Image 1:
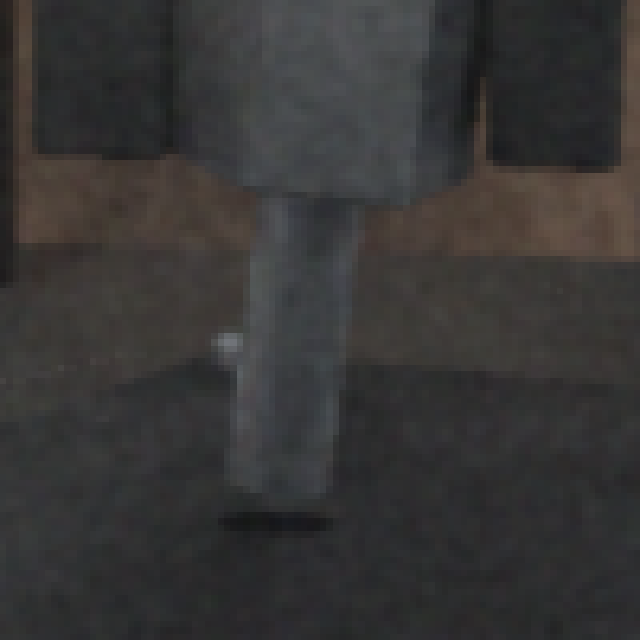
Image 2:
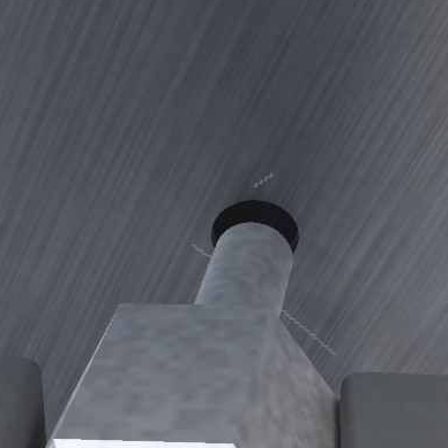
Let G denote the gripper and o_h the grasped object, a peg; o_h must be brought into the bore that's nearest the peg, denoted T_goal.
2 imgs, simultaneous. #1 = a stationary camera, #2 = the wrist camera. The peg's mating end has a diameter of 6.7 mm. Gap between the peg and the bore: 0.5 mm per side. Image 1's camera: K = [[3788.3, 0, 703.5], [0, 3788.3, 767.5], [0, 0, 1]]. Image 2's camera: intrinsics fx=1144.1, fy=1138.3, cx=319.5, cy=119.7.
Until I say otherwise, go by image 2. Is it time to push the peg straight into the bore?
Not yet. Tilt the peg's tail end 7° to the right and 7° away from the viewer, pivoting on its tip. Then guide it straight in.
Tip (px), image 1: [276, 479]
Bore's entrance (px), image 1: [276, 522]
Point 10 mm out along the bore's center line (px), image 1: [277, 371]
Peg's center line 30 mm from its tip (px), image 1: [333, 27]
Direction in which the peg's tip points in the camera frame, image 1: [-0.16, 0.91, 0.38]
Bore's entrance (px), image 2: [255, 236]
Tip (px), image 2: [253, 257]
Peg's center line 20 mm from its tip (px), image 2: [209, 399]
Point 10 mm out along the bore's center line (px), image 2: [250, 310]
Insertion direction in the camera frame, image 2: [-0.01, -0.51, 0.86]
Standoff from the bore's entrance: 2.8 mm
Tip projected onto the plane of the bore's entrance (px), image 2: [254, 237]
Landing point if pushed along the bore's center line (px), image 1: [276, 522]
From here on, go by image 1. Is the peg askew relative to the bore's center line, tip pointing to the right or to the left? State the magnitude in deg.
Left, 6°
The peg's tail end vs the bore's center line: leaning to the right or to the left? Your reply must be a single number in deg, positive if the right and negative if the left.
6
